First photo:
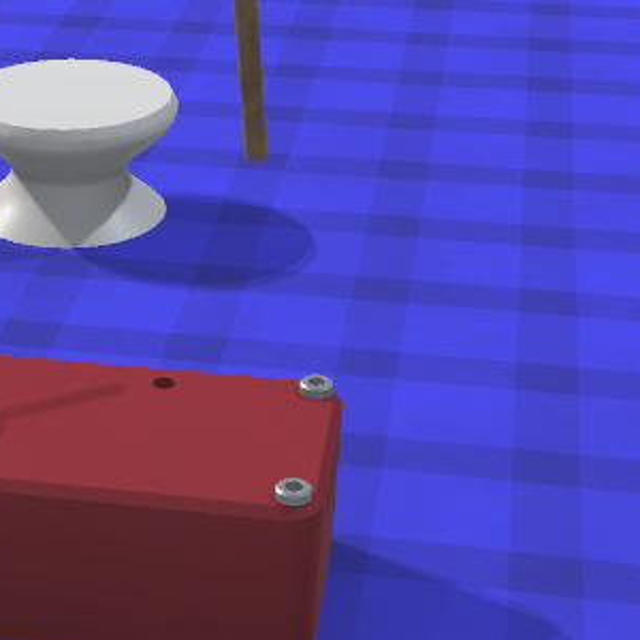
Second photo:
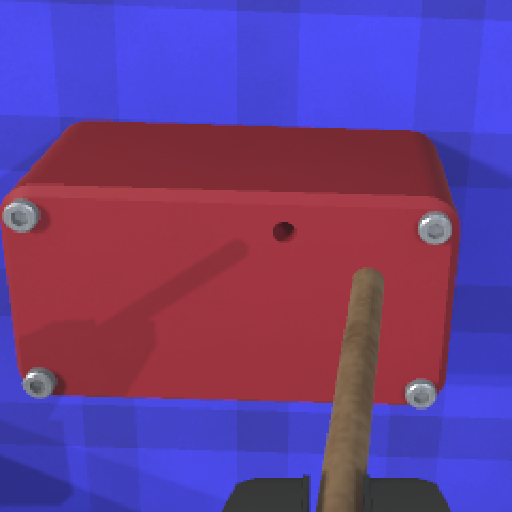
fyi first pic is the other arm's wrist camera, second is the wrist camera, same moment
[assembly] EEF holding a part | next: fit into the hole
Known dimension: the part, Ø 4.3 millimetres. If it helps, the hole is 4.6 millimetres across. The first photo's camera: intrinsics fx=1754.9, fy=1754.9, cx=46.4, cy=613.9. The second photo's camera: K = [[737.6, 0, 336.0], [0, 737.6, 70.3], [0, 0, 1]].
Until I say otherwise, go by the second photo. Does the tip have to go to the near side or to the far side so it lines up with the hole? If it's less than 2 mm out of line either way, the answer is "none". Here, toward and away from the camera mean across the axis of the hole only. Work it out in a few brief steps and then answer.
The second photo: tip at [368, 281], hole at [284, 232]
The first photo: tip at [256, 156], hole at [163, 383]
Let g be the gap along the axis, d the offset away from the second photo's camera, and s the offset to the right in the second photo
s ≈ 13.9 mm
In the second photo it looks 5.1 mm out along the axis: 0.51 g + 0.86 d - 0.08 s = 5.1
In the first photo it looks 42.5 mm out along the axis: 0.88 g - 0.46 d - 0.08 s = 42.5
Solving: g = 40.7 mm, d = -16.9 mm
Answer: Far side

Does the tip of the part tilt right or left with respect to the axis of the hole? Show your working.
Tip at [368, 281]
30 mm back along its center line: [346, 455]
If it were straight, that would be at [381, 457]
The difference has a component of 34.6 px left
At about 10.12 px/mm, that's 34.6 / 10.12 = 3.4 mm
Its back end leans asin(3.4 / 30) = 7° that way, so its tip points right
Answer: Right

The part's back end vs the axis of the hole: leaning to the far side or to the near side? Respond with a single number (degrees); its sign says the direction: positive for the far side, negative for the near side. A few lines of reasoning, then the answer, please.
Tip at [368, 281]
30 mm back along its center line: [346, 455]
If it were straight, that would be at [381, 457]
The difference has a component of 1.4 px to the far side
At about 8.02 px/mm, that's 1.4 / 8.02 = 0.2 mm
Its back end leans asin(0.2 / 30) = 0° that way
Answer: 0
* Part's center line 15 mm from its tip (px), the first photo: [250, 77]
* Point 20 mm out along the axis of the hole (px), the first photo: [165, 289]
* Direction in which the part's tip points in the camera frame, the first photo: [0.13, 0.82, 0.56]
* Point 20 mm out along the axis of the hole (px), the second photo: [276, 292]
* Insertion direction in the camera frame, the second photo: [0.00, -0.31, 0.95]
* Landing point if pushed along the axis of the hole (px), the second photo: [359, 157]
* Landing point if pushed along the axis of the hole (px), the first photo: [246, 350]

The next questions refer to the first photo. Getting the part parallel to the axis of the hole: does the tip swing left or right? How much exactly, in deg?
7° left

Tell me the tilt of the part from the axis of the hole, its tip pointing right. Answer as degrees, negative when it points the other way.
7

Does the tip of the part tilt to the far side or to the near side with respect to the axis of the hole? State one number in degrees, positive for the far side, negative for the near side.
-1
